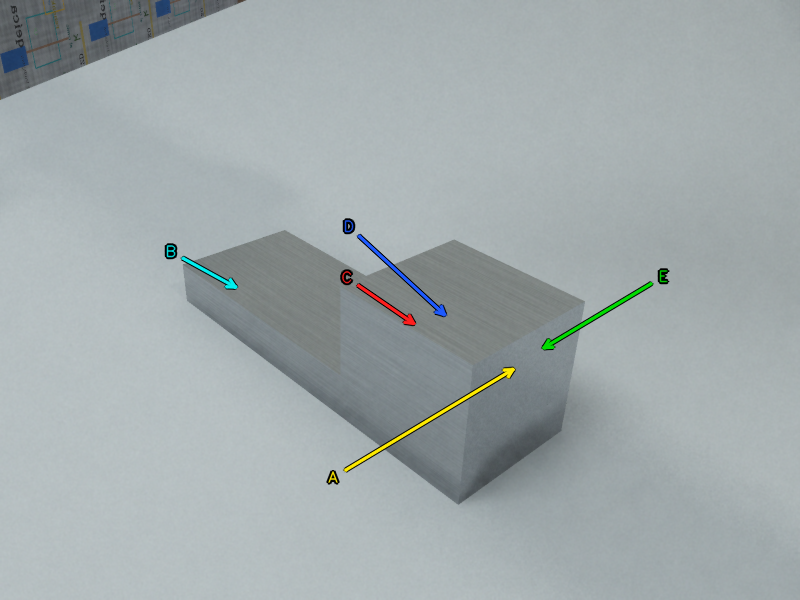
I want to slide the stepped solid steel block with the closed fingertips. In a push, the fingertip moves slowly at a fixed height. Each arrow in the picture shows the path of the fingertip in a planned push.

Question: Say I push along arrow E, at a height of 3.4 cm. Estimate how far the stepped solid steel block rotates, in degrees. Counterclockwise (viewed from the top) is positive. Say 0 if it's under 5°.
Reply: -11
